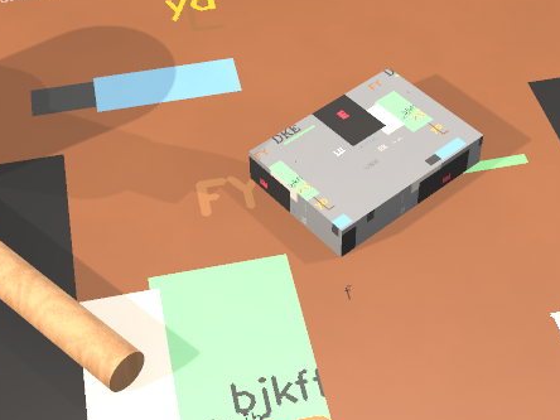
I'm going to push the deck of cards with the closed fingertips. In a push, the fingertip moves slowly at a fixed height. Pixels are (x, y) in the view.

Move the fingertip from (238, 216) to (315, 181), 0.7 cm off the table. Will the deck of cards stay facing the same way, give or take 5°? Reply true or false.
true
